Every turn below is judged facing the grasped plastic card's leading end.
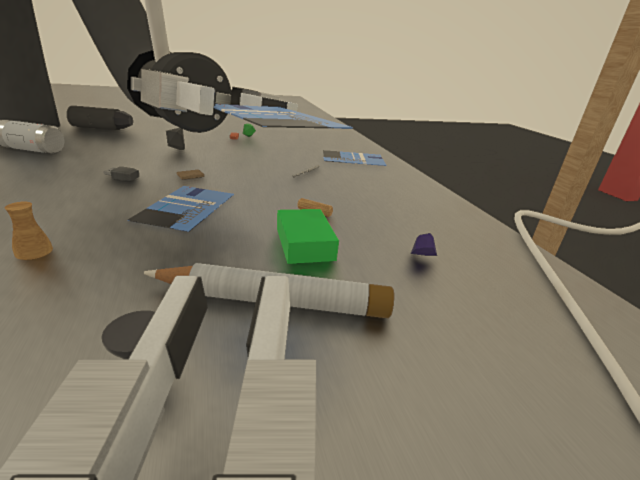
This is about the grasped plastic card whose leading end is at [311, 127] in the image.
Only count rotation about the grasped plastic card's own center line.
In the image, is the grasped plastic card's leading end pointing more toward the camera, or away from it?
toward
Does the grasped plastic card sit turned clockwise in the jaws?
no
